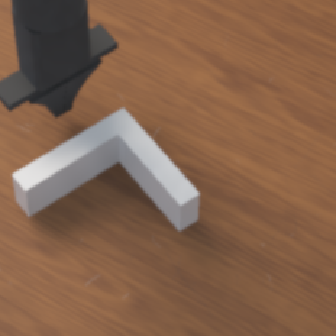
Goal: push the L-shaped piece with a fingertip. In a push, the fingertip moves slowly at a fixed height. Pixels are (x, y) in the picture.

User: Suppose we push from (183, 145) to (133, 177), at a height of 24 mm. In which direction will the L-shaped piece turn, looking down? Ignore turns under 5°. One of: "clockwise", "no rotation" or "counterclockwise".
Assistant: clockwise
